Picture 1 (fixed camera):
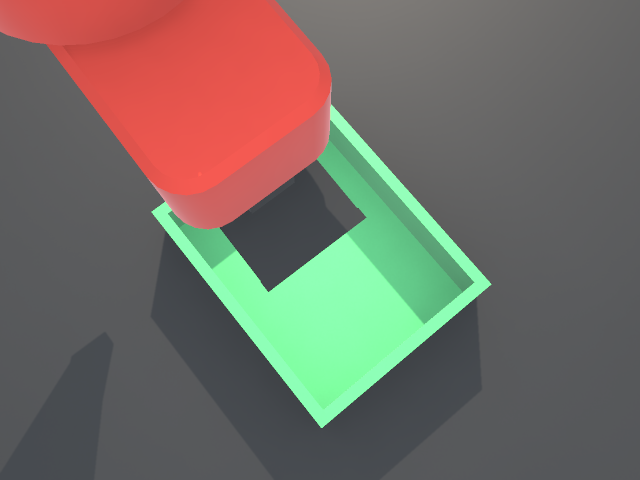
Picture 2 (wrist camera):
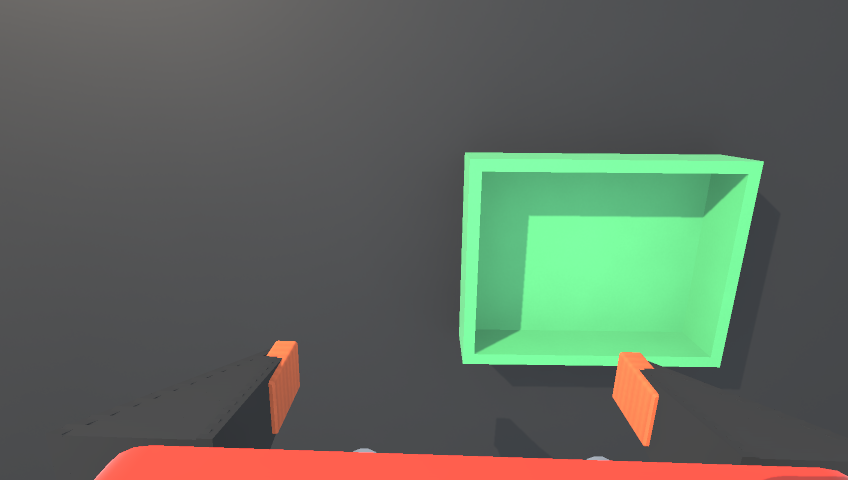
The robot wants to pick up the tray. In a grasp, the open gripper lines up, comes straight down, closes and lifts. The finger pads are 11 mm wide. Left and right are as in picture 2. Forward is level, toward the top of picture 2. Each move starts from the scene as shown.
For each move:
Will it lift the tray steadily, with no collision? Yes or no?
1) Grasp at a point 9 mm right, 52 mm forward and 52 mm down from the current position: No
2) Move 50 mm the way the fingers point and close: Yes
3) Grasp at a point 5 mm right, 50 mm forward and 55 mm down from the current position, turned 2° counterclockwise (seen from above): No
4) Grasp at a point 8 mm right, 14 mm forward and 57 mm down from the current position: Yes
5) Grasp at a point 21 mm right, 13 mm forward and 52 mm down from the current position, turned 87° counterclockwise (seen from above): Yes
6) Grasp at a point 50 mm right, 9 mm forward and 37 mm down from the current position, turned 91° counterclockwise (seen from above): No
